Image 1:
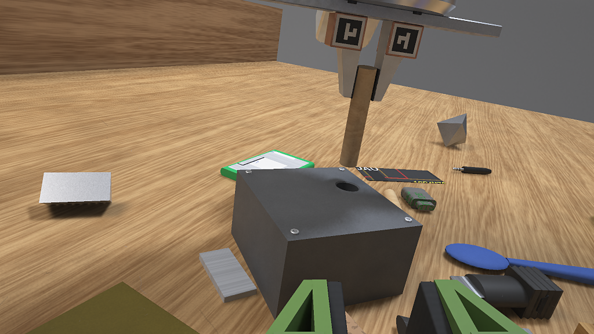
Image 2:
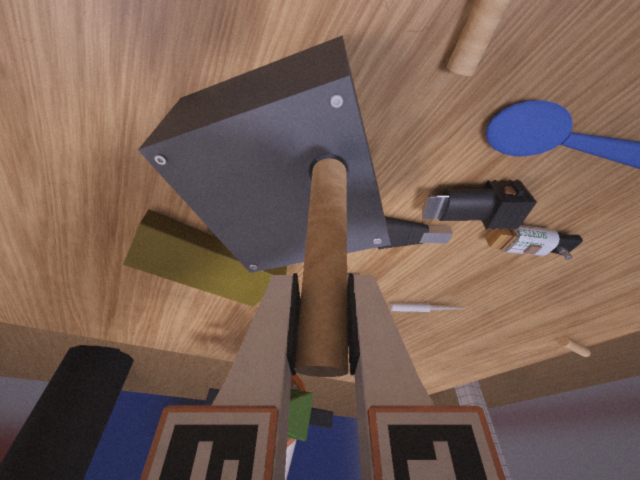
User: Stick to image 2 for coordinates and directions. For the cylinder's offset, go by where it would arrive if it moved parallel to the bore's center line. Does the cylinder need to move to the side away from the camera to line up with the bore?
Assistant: Yes

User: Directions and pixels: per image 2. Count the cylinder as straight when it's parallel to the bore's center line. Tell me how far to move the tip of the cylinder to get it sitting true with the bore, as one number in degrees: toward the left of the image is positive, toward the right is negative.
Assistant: 3°

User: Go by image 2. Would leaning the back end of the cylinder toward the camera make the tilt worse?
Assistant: No

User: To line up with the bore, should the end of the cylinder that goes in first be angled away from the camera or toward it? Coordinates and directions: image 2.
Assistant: away
